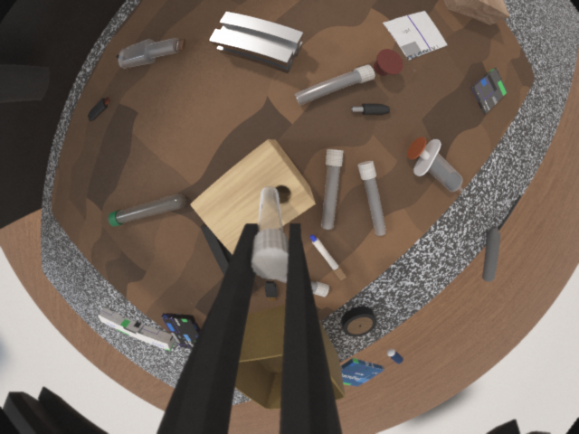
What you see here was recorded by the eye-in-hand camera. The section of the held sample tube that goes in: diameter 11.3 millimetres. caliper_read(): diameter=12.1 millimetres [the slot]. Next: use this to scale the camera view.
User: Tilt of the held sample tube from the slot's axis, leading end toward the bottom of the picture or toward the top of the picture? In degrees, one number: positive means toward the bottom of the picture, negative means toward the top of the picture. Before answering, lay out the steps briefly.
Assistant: Leading end at [269, 194]
50 mm back along its center line: [270, 233]
If it were straight, that would be at [256, 223]
The difference has a component of 11.3 px toward the bottom of the picture
At about 2.18 px/mm, that's 11.3 / 2.18 = 5.2 mm
Its tail end leans asin(5.2 / 50) = 6° that way, so its leading end points toward the top of the picture
Answer: -6
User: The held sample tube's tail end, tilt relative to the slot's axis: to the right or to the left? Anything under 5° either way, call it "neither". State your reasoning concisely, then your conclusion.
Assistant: Leading end at [269, 194]
50 mm back along its center line: [270, 233]
If it were straight, that would be at [256, 223]
The difference has a component of 13.4 px to the right
At about 2.34 px/mm, that's 13.4 / 2.34 = 5.7 mm
Its tail end leans asin(5.7 / 50) = 7° that way, so its leading end points to the left
Answer: right
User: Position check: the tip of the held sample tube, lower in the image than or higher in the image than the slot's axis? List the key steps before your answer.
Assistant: Leading end at [269, 194], slot at [281, 194]
Gap along the axis ≈ 2.7 mm
Pushed straight in, it lands at [269, 193]
Its miss has a component of 1.8 px toward the top of the picture
Scale that way ≈ 1.5 px/mm
Offset = 1.8 / 1.5 = 1.2 mm
Answer: higher
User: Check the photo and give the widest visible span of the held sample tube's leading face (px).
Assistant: 16 px
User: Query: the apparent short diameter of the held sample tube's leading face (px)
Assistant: 15 px
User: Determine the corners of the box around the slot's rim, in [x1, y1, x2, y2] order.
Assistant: [272, 185, 291, 203]
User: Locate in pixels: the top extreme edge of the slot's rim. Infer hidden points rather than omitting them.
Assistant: [281, 185]
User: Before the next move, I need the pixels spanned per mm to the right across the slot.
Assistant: 1.5
